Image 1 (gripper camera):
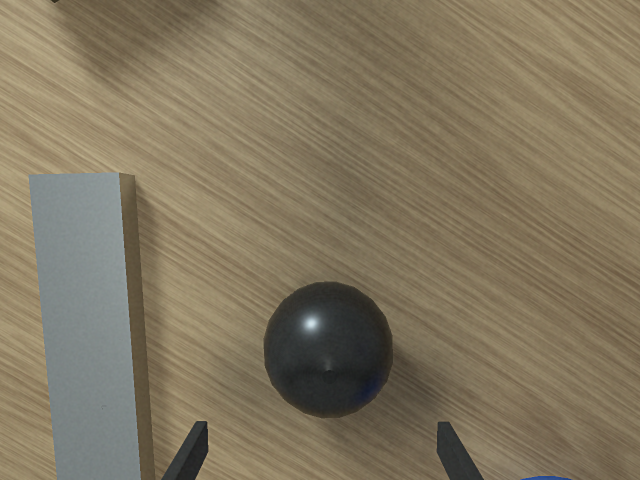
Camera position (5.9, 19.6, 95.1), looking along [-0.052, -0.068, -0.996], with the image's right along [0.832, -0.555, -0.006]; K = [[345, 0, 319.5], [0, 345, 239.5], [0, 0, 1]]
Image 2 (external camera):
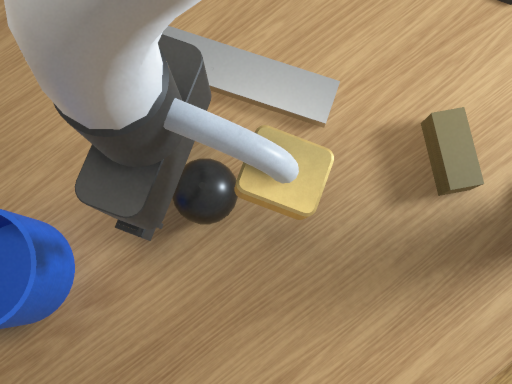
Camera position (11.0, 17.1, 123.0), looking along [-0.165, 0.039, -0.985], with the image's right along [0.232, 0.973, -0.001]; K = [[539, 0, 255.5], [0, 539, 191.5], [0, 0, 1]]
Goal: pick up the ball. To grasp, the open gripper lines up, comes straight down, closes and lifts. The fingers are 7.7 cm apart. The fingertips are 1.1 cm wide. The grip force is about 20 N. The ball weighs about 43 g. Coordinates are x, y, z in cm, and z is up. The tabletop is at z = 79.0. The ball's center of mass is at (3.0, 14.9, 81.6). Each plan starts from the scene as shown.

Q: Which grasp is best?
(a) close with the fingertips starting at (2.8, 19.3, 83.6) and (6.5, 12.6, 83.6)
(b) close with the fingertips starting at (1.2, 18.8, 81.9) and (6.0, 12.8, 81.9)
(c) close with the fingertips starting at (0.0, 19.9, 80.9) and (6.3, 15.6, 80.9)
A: (b)

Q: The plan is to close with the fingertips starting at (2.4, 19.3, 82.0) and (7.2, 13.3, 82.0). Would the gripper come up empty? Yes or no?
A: Yes

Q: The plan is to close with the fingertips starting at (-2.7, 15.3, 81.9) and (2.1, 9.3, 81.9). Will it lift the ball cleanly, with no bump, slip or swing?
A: No.

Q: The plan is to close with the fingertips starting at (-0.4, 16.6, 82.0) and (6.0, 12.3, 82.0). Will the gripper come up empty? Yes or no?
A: No

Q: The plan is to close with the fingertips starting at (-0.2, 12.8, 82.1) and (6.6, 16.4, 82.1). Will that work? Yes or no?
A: Yes

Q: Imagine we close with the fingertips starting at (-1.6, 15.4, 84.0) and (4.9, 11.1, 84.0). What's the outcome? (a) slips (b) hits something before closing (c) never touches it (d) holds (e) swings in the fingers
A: c

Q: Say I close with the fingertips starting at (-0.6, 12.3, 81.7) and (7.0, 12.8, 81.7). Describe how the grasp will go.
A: It slips out as the fingers close.

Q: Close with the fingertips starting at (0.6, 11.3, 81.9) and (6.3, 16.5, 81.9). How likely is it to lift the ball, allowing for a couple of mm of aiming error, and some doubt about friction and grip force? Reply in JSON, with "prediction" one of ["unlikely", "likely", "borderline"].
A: {"prediction": "likely"}
